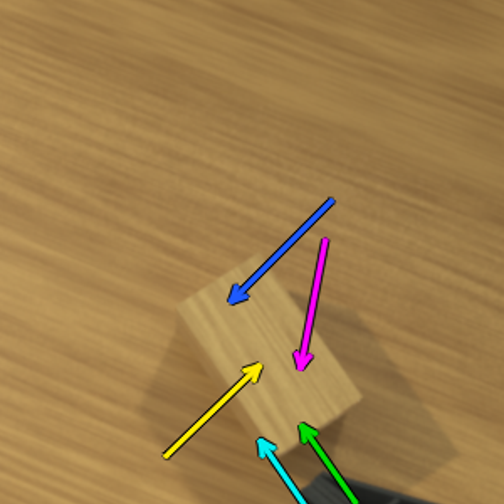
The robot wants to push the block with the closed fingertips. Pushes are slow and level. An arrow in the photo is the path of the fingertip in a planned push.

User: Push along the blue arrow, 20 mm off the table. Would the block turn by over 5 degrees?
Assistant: Yes.
